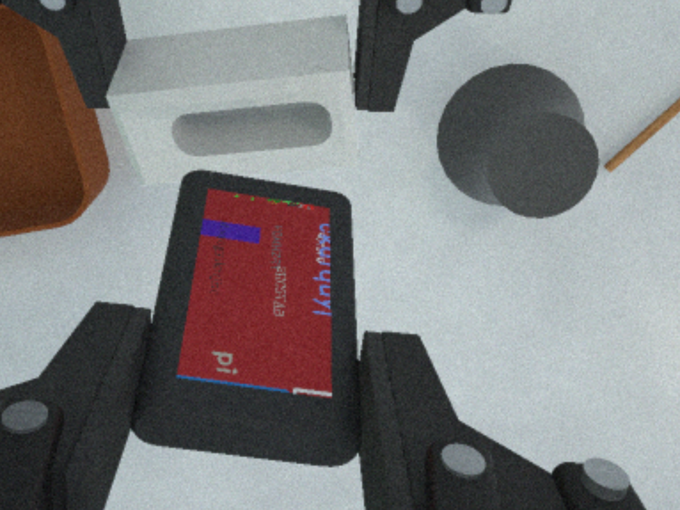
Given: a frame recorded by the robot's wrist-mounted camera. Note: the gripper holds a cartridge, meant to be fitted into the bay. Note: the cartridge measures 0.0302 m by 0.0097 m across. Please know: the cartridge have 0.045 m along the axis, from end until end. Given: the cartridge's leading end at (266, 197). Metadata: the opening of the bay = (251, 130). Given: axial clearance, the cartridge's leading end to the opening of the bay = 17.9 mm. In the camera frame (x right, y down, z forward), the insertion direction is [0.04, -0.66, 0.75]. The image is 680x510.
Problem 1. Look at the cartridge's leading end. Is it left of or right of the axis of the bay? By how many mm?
Right, 4.0 mm

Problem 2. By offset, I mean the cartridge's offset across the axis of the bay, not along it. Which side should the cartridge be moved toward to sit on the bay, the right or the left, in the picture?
left

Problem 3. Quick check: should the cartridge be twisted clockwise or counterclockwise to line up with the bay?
counterclockwise

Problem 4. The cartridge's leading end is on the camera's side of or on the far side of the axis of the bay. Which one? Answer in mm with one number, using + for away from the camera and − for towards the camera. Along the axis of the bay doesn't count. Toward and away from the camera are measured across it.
0.6

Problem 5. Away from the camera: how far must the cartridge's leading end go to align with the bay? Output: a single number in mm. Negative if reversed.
-0.6

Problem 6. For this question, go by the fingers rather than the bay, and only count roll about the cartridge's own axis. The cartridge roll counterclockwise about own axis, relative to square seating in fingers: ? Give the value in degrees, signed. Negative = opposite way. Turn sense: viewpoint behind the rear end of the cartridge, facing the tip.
-5.7

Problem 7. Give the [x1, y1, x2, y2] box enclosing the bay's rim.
[172, 102, 332, 156]

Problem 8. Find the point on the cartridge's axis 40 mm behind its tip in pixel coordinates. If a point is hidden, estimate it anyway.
(249, 404)

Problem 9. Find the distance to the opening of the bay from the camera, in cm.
14.0 cm

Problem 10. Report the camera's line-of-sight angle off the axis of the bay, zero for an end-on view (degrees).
38.6°

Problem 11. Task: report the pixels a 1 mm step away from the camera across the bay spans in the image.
4.0

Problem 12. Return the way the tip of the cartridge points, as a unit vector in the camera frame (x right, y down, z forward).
[0.03, -0.67, 0.74]

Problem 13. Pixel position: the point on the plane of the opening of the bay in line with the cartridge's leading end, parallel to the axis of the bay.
(271, 134)

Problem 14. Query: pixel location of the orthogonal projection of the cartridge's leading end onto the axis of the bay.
(243, 193)

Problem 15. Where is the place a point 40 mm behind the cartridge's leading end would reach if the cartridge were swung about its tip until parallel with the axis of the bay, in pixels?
(248, 402)
